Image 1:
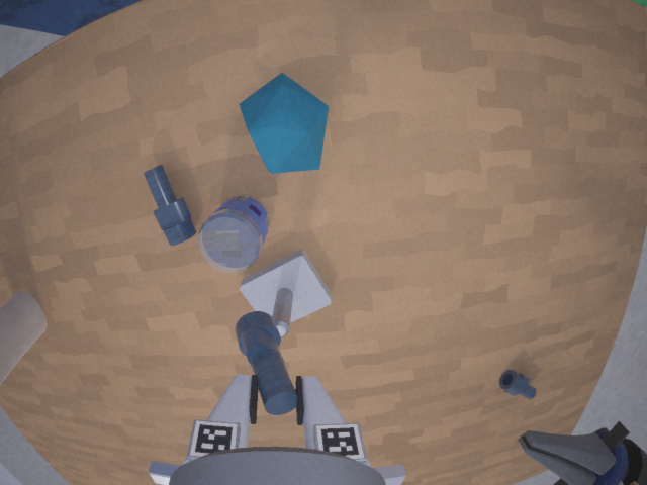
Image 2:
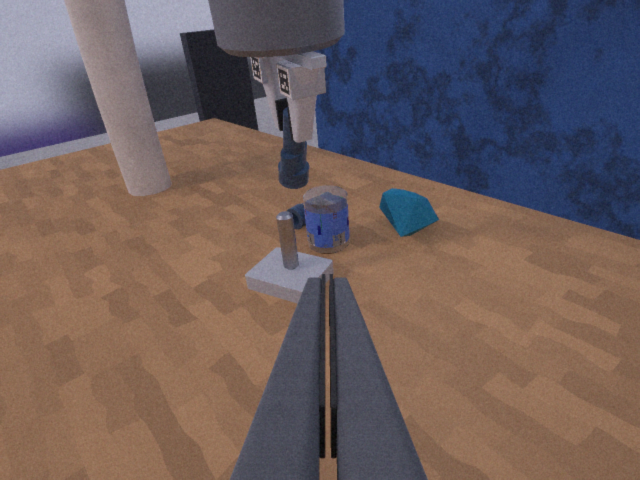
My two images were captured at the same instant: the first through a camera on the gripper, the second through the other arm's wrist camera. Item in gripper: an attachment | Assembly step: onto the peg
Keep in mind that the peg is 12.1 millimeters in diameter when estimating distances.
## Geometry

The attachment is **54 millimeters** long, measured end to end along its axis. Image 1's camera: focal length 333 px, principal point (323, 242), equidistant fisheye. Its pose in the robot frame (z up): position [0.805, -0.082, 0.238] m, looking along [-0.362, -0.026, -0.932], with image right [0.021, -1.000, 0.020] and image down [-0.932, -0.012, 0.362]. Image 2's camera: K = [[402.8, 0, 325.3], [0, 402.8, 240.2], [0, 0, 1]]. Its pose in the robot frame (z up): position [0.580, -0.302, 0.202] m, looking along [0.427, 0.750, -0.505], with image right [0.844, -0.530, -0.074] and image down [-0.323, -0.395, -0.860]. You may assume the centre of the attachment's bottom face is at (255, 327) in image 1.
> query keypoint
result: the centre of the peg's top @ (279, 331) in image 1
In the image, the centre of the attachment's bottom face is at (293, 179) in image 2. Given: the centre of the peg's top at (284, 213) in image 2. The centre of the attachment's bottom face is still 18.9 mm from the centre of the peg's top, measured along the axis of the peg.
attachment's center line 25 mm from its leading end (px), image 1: (265, 358)
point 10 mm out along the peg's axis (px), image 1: (277, 341)
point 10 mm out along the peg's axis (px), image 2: (282, 201)
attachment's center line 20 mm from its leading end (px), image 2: (293, 157)
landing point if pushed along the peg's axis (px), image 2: (296, 202)
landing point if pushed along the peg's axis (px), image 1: (260, 308)
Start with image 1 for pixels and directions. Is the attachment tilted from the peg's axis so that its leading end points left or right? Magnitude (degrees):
20 degrees left
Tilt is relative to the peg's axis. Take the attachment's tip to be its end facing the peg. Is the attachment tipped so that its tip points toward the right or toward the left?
Its tip points toward the left.
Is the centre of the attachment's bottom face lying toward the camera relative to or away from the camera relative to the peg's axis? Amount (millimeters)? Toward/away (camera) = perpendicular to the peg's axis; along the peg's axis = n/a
13 mm toward
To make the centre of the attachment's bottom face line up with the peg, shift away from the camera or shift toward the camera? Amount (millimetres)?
13 mm away
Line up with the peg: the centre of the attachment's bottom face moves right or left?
right
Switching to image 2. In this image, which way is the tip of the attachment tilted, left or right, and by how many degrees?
Left, 6 degrees
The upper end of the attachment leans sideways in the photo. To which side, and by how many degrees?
Right, 6°
